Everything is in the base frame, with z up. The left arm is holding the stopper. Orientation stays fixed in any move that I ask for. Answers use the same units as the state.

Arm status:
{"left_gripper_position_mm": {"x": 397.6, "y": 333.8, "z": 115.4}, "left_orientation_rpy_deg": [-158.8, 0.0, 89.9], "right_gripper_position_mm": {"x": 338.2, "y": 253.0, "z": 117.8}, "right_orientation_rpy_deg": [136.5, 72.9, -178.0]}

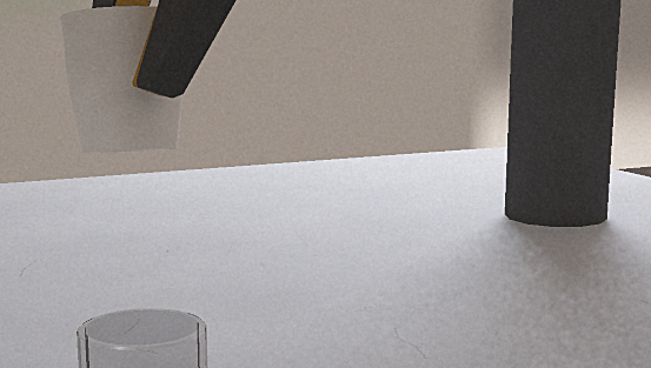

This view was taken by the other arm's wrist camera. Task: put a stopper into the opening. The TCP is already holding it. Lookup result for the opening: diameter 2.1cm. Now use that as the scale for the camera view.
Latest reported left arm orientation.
[-158.8, 0.0, 89.9]
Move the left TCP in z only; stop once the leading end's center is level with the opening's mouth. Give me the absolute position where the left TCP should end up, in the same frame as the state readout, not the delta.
{"x": 397.6, "y": 333.8, "z": 82.4}
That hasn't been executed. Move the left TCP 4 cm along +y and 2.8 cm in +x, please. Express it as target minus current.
{"x": 28.0, "y": 40.0, "z": 0.0}
